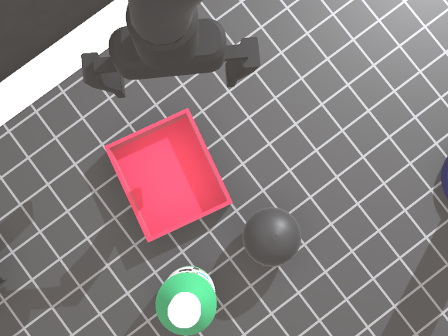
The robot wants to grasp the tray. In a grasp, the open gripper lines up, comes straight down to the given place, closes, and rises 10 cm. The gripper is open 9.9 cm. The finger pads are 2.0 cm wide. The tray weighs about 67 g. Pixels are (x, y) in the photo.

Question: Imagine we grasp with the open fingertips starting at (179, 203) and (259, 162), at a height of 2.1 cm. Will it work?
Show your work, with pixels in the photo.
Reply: Way in: clear.
The fingers overlap it by 0.5 cm from their tips.
Width at the pads: 0.4 cm
Once gripped, the pads press on it head-on.
Weight: about 67 g
Center of mass: (169, 175), 5.9 cm horizontally from the middle of where it's gripped
The pads can hold that.
Answer: Yes
